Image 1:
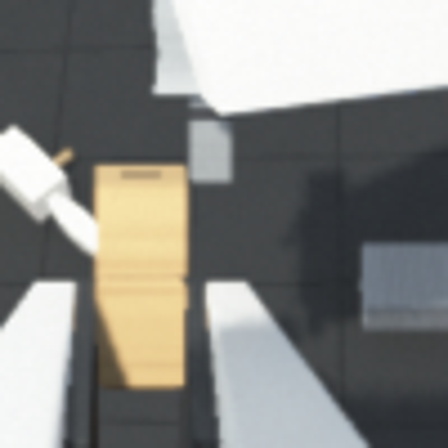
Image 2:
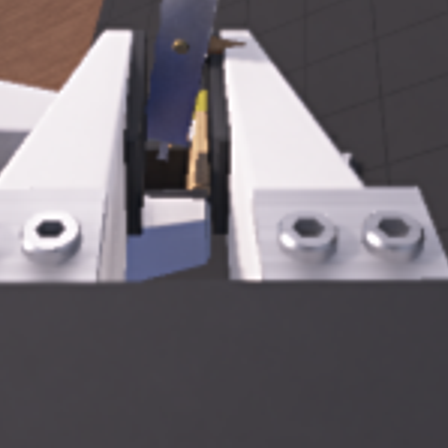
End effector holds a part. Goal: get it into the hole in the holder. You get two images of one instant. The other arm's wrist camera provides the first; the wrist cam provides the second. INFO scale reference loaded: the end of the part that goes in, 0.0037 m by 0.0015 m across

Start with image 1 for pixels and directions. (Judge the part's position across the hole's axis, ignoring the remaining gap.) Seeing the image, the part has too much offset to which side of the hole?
The right

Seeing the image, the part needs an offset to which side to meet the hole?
The left
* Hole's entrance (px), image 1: (140, 175)
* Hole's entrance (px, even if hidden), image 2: (215, 131)
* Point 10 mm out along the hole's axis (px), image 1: (141, 80)

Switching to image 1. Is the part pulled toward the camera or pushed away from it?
pulled
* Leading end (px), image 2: (163, 151)
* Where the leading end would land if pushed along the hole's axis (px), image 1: (211, 206)
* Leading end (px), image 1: (211, 178)
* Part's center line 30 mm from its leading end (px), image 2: (185, 31)

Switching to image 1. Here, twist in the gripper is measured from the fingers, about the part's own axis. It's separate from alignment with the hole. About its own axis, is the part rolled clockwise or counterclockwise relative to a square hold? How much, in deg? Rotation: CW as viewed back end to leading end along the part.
Unclear from this view: probably between 16 degrees clockwise and 19 degrees counterclockwise. I'd look again from closer, or from another side.

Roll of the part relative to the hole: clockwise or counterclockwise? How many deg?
Hard to tell from this view: probably between 20 degrees clockwise and 15 degrees counterclockwise. I'd look again from closer, or from another side.
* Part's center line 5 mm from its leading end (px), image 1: (211, 127)
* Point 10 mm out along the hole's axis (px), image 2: (220, 97)
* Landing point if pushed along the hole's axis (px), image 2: (163, 160)
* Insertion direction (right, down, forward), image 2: [-0.07, 0.71, 0.70]
